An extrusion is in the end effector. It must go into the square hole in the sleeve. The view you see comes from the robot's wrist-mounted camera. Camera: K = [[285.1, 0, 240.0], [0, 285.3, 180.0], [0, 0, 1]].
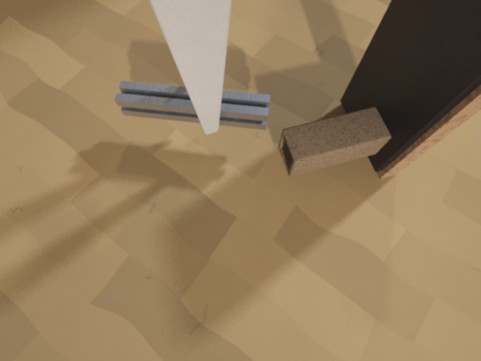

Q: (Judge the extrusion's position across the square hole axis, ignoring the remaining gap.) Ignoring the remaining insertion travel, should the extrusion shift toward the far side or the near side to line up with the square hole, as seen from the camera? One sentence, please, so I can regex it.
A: It should shift toward the near side.
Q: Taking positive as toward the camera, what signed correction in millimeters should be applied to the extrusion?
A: +4.6 mm
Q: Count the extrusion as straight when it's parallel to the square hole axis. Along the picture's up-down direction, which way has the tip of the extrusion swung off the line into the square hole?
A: Downward
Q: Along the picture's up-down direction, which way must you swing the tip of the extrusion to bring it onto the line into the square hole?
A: Upward
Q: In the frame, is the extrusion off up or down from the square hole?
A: up
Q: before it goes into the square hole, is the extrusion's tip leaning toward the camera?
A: yes
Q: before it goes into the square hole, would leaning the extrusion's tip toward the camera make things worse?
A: yes
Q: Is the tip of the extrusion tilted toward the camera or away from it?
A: toward
